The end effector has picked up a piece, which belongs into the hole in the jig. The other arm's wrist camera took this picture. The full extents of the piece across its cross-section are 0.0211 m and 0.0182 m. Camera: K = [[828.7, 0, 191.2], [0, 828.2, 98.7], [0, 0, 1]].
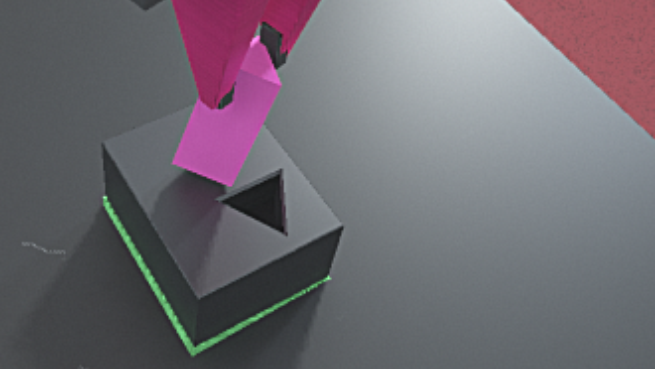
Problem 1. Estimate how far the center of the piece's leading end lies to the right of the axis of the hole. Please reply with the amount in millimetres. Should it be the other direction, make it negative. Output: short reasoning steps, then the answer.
Tip at x=206, y=162, hole at x=261, y=200
Gap along the axis ≈ 3.1 mm
Pushed straight in, it lands at x=205, y=167
Its miss has a component of 59.0 px to the left
Scale that way ≈ 3.01 px/mm
Offset = 59.0 / 3.01 = 19.6 mm
Answer: -19.6
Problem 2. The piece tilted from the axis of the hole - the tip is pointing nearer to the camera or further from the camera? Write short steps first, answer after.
Tip at x=206, y=162
30 mm back along its center line: x=232, y=102
If it were straight, that would be at x=210, y=104
The difference has a component of 5.9 px further from the camera
At about 2.46 px/mm, that's 5.9 / 2.46 = 2.4 mm
Its tail end leans asin(2.4 / 30) = 5° that way, so its tip points nearer to the camera
Answer: nearer
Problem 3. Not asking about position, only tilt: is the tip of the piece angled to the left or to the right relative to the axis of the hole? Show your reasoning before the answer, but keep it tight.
Tip at x=206, y=162
30 mm back along its center line: x=232, y=102
If it were straight, that would be at x=210, y=104
The difference has a component of 21.6 px to the right
At about 3.24 px/mm, that's 21.6 / 3.24 = 6.7 mm
Its tail end leans asin(6.7 / 30) = 13° that way, so its tip points to the left
Answer: left
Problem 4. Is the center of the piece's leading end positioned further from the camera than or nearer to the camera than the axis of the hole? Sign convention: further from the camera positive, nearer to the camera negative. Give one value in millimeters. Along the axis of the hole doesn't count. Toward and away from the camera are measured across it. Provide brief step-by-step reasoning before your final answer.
Tip at x=206, y=162, hole at x=261, y=200
Gap along the axis ≈ 3.1 mm
Pushed straight in, it lands at x=205, y=167
Its miss has a component of 25.6 px further from the camera
Scale that way ≈ 2.47 px/mm
Offset = 25.6 / 2.47 = 10.4 mm
Answer: 10.4
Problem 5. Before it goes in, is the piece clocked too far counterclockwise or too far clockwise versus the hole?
counterclockwise
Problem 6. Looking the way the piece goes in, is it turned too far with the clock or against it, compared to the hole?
Against it
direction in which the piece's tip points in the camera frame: [-0.26, 0.67, 0.70]
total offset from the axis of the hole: 22.2 mm
